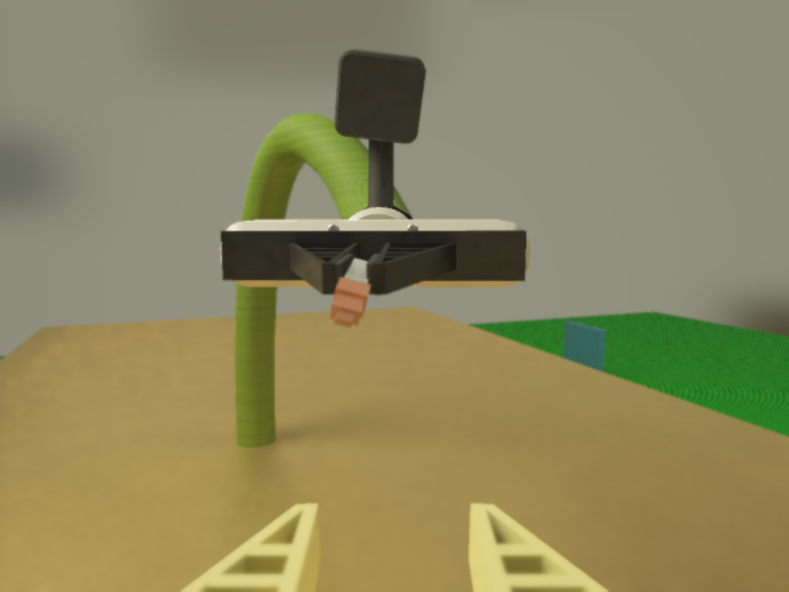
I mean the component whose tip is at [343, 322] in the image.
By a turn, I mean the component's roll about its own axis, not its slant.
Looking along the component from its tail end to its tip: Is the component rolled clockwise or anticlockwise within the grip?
Anticlockwise
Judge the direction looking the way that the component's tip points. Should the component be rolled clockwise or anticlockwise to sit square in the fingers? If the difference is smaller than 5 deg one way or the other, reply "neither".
Clockwise
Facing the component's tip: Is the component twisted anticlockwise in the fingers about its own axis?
No
